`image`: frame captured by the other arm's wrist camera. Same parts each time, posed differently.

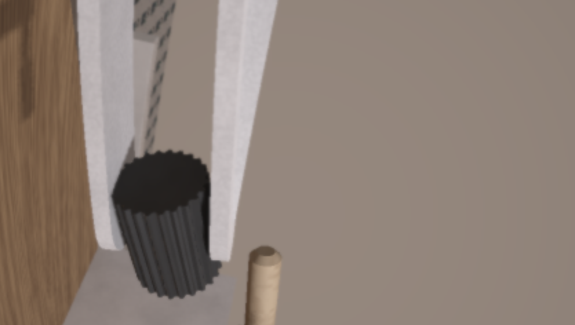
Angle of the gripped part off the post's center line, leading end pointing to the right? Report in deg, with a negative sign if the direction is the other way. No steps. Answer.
7
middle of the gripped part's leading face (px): (178, 264)

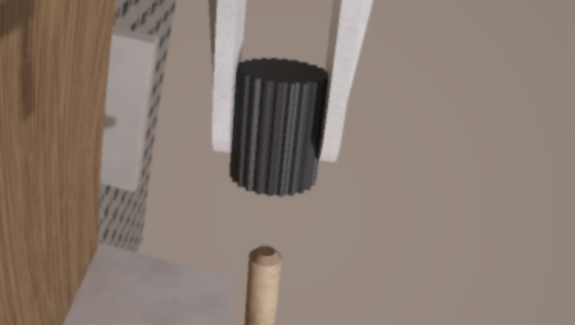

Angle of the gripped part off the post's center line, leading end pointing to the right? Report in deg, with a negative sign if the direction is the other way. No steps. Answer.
0
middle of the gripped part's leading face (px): (272, 175)

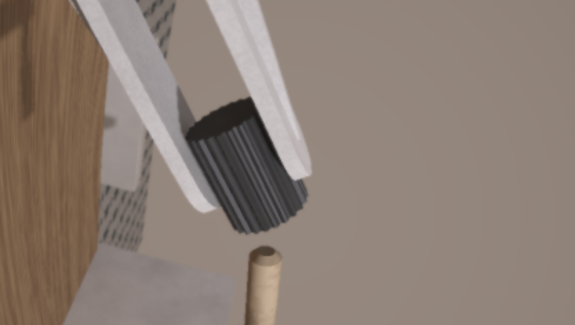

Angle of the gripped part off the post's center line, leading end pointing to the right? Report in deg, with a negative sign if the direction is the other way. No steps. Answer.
28
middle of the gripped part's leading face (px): (269, 208)

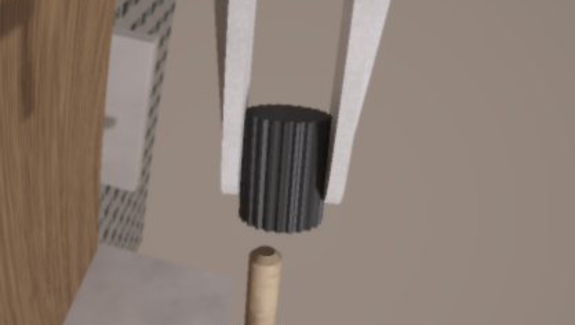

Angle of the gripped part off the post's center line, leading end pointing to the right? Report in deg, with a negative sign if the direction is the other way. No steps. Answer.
1
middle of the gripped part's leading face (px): (280, 216)

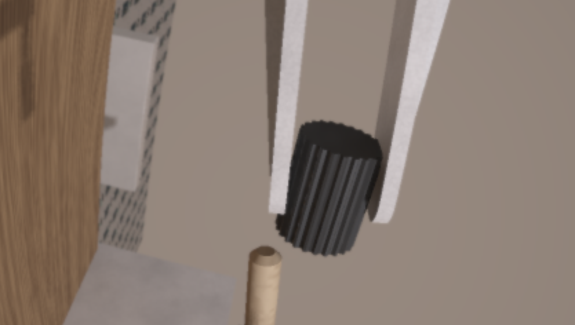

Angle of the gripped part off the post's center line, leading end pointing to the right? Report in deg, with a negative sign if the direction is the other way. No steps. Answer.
-8
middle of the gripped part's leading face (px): (314, 231)

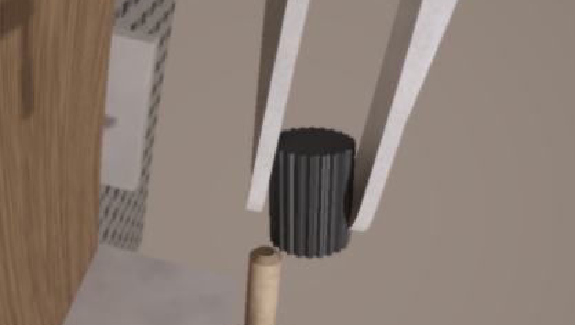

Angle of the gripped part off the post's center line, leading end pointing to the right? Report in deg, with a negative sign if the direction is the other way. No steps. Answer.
5
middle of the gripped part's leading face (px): (309, 237)
